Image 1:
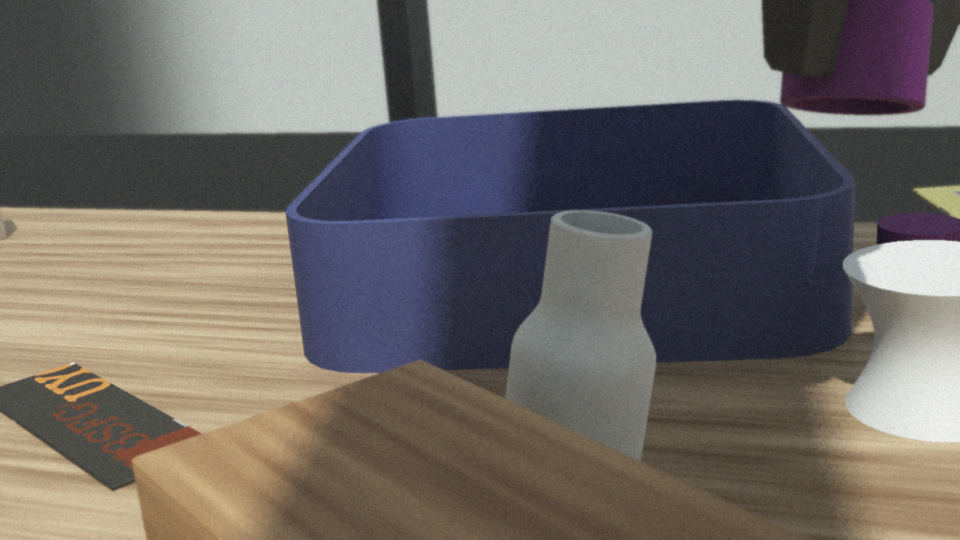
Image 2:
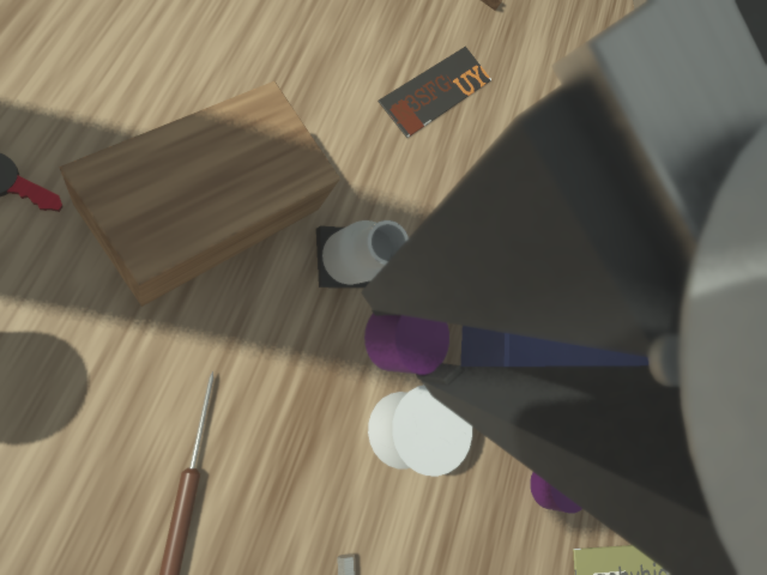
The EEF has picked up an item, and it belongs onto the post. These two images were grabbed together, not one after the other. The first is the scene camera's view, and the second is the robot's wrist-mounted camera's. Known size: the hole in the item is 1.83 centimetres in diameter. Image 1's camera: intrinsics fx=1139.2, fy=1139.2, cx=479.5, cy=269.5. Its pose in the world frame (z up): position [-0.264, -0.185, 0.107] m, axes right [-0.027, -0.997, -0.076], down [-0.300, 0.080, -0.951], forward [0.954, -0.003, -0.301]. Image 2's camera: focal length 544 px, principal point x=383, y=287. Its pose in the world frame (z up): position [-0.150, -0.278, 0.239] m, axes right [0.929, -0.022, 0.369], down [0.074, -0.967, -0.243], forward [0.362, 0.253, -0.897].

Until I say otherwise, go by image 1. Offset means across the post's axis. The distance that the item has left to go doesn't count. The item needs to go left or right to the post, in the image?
Left
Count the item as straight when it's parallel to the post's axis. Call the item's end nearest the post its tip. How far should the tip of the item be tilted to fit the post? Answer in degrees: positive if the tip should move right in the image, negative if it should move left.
-5.0°
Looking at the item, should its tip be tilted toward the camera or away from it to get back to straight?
away
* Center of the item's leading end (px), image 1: x=851, y=106
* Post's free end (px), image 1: x=601, y=222
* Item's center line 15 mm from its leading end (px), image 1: x=858, y=14
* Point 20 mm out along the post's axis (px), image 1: x=617, y=109
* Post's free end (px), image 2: x=388, y=242
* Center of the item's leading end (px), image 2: x=391, y=337
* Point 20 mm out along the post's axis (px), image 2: x=410, y=234
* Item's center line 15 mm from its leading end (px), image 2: x=421, y=337
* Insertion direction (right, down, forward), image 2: [-0.38, 0.06, 0.92]
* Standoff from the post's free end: 25.5 mm
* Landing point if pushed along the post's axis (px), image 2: x=365, y=335
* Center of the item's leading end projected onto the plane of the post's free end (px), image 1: x=821, y=255
